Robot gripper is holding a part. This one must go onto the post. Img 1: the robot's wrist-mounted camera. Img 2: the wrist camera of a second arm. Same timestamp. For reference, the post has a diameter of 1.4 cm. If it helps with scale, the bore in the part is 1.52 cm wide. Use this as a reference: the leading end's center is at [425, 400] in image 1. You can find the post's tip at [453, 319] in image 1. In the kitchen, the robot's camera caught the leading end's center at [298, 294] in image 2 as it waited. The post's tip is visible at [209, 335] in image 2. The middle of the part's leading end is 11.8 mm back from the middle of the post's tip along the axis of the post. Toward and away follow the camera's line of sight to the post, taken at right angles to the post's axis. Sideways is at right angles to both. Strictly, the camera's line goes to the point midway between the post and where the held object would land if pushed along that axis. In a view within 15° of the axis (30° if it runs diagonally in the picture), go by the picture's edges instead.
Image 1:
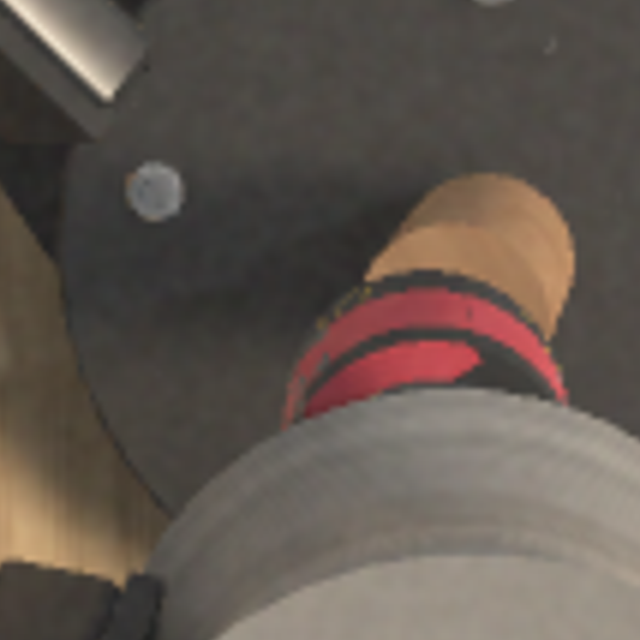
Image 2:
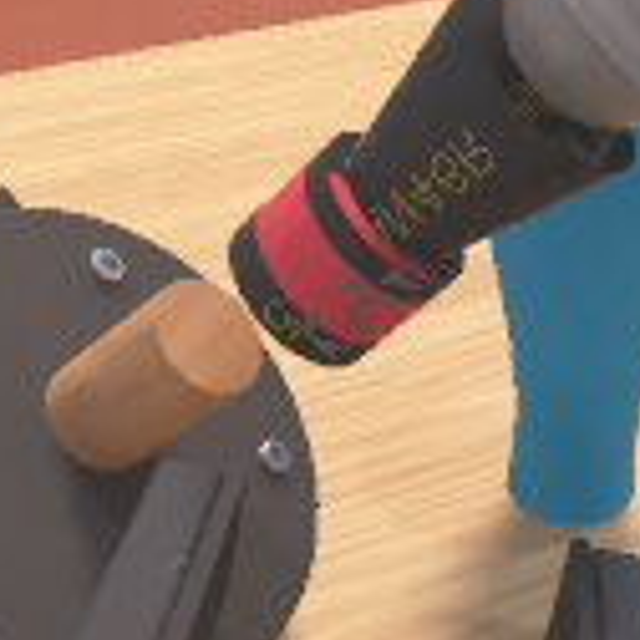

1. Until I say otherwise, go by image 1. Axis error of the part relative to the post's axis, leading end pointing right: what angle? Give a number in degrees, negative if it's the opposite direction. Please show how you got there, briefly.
Leading end at [425, 400]
30 mm back along its center line: [438, 567]
If it were straight, that would be at [361, 520]
The difference has a component of 75.0 px right
At about 16.88 px/mm, that's 75.0 / 16.88 = 4.4 mm
Its tail end leans asin(4.4 / 30) = 8° that way, so its leading end points left
Final answer: -8
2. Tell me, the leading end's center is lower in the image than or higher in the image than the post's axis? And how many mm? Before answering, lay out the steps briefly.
Leading end at [425, 400], post at [453, 319]
Gap along the axis ≈ 11.8 mm
Pushed straight on, it lands at [445, 362]
Its miss has a component of 42.5 px toward the bottom of the picture
Scale that way ≈ 13.47 px/mm
Offset = 42.5 / 13.47 = 3.2 mm
Final answer: 3.2 mm lower
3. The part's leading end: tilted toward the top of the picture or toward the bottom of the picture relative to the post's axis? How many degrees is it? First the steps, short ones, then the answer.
Leading end at [425, 400]
30 mm back along its center line: [438, 567]
If it were straight, that would be at [361, 520]
The difference has a component of 47.9 px toward the bottom of the picture
At about 16.3 px/mm, that's 47.9 / 16.3 = 2.9 mm
Its tail end leans asin(2.9 / 30) = 6° that way, so its leading end points toward the top of the picture
Final answer: 6° up
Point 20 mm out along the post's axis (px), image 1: [418, 383]
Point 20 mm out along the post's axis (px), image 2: [322, 254]
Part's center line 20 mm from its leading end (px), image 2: [424, 183]
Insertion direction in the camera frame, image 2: [-0.69, 0.41, 0.60]
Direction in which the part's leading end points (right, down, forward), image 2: [-0.69, 0.54, 0.48]
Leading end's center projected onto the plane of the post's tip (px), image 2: [233, 340]
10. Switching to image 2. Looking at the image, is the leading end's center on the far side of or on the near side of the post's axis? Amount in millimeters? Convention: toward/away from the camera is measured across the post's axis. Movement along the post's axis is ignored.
2.5 mm to the far side
